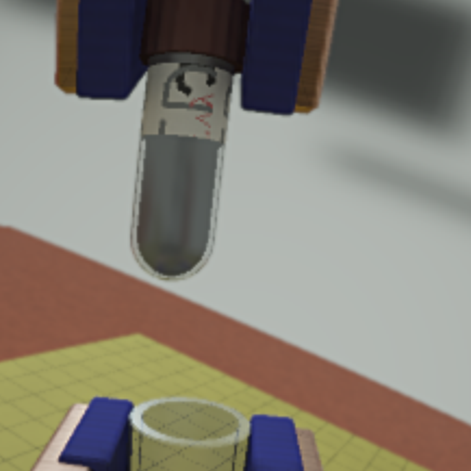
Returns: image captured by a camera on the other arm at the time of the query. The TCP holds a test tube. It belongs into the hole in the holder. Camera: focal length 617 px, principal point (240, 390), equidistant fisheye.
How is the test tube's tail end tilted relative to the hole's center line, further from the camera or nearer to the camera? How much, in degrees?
4° further

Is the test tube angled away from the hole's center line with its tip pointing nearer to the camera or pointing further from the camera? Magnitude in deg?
4° nearer

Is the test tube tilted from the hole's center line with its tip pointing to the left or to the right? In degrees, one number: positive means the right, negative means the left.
0
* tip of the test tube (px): (168, 280)
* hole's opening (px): (190, 419)
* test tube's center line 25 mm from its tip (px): (182, 141)
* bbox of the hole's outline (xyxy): [141, 401, 239, 440]
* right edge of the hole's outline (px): (239, 423)
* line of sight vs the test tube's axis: 84°
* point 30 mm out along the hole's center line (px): (206, 262)
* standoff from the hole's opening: 26.0 mm
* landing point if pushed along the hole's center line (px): (157, 414)
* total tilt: 4°
